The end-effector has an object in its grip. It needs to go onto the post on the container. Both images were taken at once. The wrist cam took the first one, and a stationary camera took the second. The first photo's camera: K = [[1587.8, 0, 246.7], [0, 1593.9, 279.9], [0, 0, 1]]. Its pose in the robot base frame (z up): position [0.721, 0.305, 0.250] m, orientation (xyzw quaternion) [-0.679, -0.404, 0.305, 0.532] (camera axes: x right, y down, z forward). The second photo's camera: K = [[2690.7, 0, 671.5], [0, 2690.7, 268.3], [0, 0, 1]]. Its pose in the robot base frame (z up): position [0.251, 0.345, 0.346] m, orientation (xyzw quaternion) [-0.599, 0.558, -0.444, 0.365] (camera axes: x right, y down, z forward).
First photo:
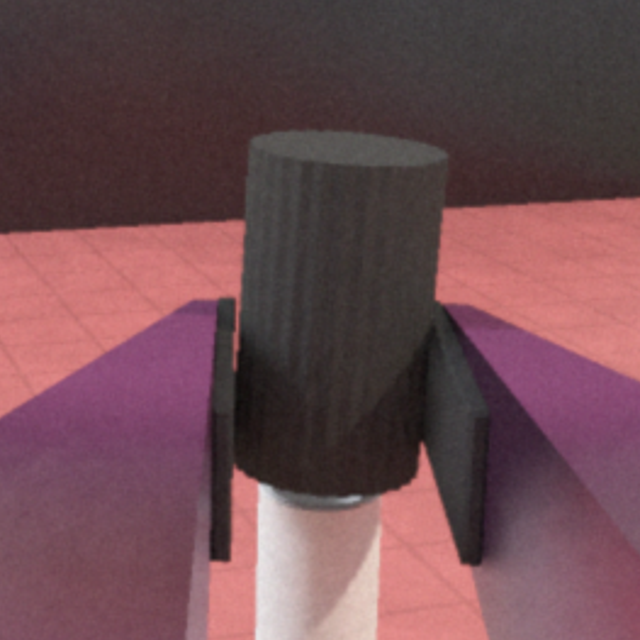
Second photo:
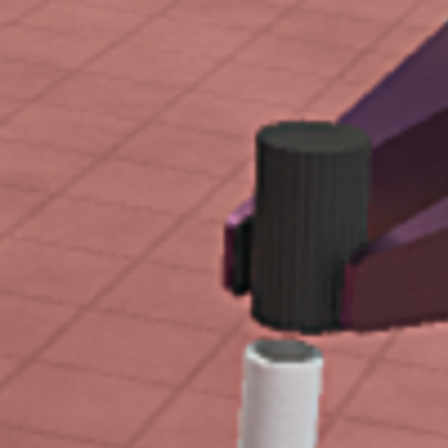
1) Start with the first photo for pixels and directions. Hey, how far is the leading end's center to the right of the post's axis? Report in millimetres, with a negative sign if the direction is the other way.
0
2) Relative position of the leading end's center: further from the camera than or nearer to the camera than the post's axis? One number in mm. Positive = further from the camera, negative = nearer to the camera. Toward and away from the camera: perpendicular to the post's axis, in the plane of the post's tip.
-5
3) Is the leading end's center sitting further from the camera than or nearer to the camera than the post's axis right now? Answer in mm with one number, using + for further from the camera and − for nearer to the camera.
-5
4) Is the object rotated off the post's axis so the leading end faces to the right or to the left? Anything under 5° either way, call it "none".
none
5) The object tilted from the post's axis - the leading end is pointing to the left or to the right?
left
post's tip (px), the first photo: (320, 485)
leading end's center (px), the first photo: (324, 462)
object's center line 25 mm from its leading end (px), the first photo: (346, 172)
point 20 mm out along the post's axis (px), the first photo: (326, 266)
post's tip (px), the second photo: (284, 351)
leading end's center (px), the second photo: (306, 316)
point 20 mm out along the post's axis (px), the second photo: (294, 219)
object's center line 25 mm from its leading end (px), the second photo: (313, 149)
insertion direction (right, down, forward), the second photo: [-0.12, 0.93, 0.34]
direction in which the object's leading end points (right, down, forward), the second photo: [-0.08, 0.94, 0.32]
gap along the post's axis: 4 mm
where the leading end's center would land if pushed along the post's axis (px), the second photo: (304, 342)
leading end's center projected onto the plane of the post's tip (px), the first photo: (322, 506)
